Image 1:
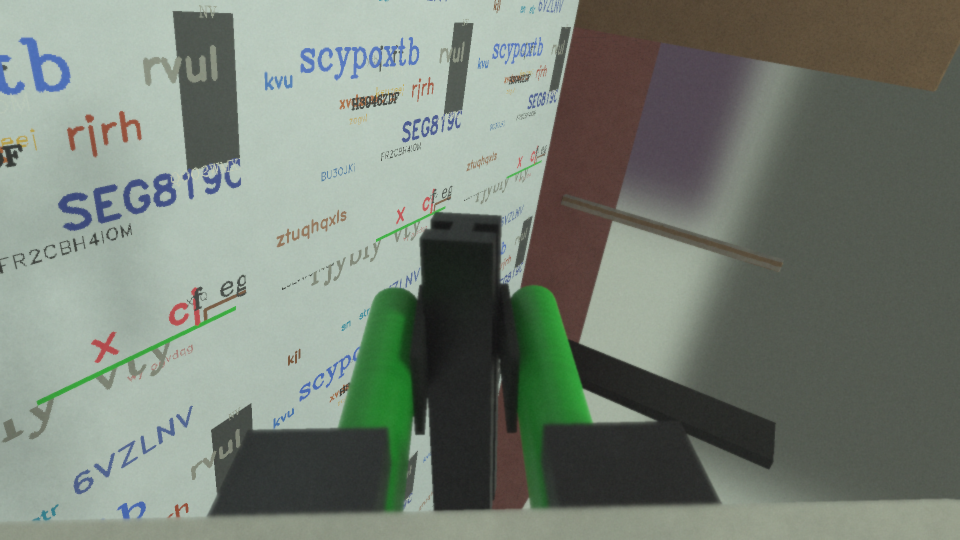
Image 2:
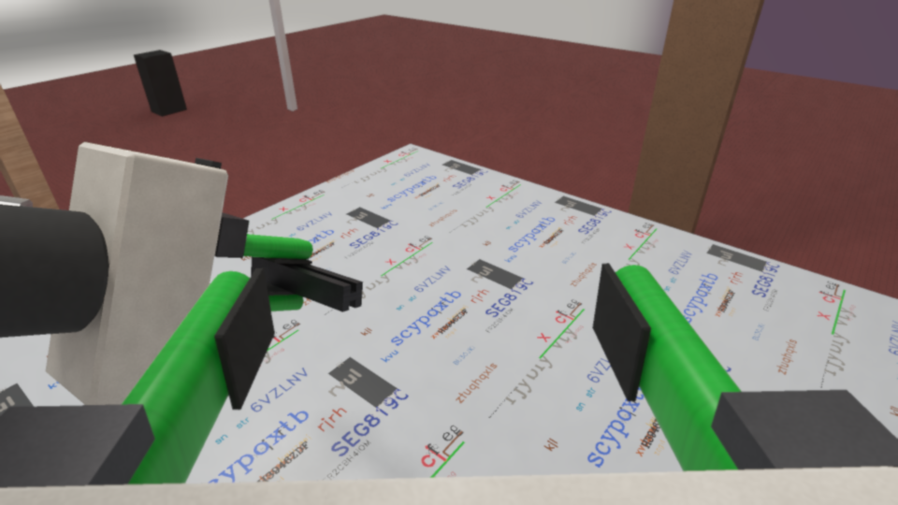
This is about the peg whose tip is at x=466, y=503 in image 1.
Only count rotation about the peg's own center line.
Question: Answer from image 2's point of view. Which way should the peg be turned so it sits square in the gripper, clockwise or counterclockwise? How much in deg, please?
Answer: 10° clockwise
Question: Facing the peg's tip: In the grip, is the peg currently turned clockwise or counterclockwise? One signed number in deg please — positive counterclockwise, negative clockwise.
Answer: +10
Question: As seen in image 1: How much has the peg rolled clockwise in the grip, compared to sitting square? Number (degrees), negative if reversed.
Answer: +10
